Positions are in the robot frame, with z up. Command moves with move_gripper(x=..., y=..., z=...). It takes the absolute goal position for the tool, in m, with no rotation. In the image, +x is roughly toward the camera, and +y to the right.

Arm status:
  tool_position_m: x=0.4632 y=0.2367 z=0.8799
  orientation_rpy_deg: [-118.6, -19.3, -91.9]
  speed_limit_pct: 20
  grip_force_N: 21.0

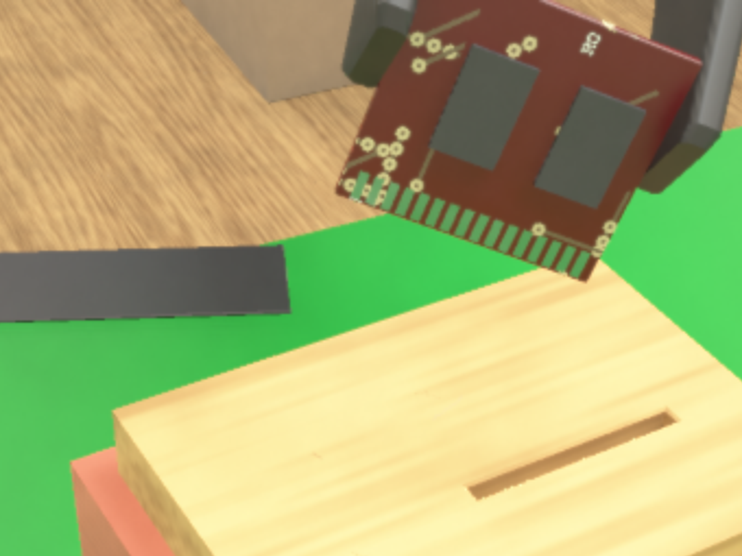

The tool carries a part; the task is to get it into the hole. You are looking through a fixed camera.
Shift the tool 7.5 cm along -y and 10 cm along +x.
move_gripper(x=0.5632, y=0.1617, z=0.8799)
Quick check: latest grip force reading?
21.0 N
